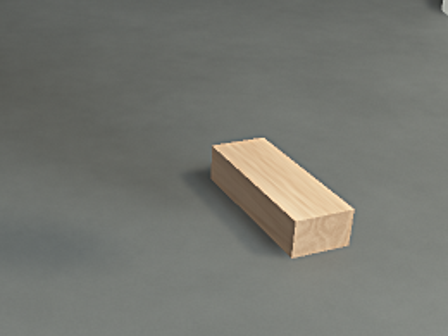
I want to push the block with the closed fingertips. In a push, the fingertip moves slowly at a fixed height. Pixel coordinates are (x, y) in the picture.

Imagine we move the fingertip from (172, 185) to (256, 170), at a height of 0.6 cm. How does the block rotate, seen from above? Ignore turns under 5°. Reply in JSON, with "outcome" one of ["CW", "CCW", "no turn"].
{"outcome": "CW"}
